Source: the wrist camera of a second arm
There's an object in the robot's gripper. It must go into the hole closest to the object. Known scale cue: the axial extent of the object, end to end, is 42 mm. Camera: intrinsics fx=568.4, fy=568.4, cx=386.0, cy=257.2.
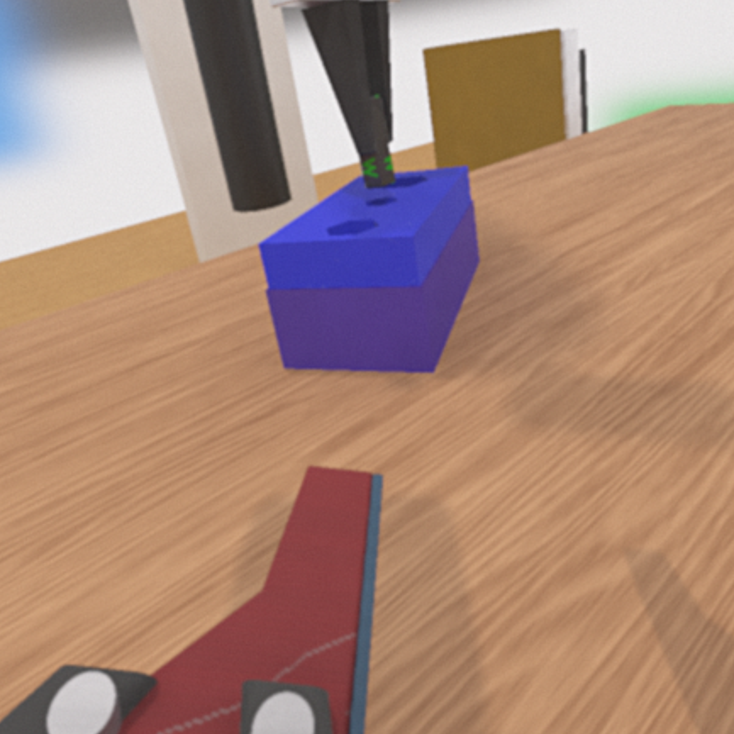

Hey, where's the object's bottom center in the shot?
(380, 184)
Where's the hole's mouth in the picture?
(380, 201)
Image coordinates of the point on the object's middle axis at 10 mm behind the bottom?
(376, 164)
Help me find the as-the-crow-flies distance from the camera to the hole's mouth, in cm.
28.5 cm
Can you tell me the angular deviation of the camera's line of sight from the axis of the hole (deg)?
77
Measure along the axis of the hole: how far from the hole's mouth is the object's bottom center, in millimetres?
8.6 mm
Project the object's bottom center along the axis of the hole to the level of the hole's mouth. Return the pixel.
(382, 201)
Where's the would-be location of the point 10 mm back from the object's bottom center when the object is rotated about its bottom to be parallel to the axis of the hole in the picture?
(376, 164)
